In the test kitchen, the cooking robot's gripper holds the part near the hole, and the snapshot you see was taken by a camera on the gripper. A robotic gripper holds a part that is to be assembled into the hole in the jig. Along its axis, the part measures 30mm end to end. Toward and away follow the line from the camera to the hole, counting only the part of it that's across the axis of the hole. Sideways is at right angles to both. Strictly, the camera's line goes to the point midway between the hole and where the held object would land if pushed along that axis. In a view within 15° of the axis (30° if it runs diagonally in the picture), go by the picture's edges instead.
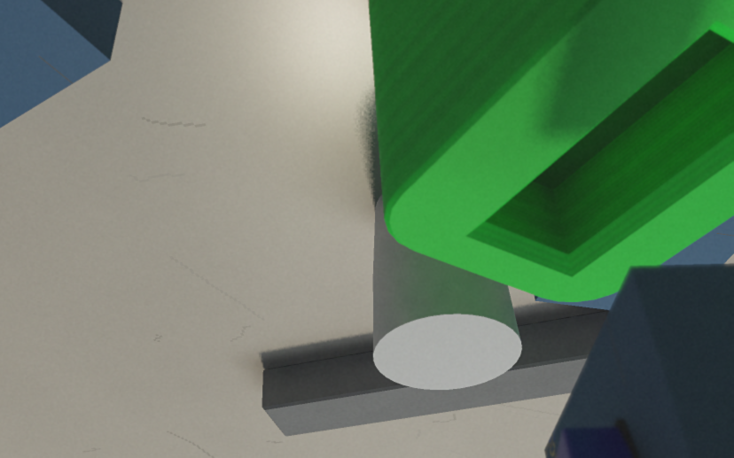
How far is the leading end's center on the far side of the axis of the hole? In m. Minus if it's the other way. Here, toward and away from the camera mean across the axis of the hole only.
-0.0025
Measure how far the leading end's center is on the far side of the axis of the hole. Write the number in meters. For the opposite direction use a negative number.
-0.0025
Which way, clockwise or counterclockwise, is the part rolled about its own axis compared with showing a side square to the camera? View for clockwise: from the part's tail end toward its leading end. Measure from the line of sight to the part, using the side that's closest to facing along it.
clockwise
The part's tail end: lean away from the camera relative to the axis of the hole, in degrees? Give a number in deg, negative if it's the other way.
1
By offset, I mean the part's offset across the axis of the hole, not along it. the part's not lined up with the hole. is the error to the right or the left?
to the left
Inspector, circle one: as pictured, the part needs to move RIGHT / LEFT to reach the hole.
Right
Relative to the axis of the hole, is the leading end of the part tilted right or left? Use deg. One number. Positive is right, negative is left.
-1
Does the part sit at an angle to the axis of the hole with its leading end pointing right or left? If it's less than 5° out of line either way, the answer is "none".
none
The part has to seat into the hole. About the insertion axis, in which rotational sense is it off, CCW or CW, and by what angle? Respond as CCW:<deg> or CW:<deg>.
CCW:30
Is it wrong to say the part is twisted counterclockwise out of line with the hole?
No
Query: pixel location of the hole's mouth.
(633, 169)
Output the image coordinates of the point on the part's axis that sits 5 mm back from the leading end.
(664, 419)
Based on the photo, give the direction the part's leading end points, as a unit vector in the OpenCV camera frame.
[-0.03, -0.76, 0.65]
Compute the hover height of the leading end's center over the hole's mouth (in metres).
0.0263
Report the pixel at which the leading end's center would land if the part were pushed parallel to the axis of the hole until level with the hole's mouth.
(592, 165)
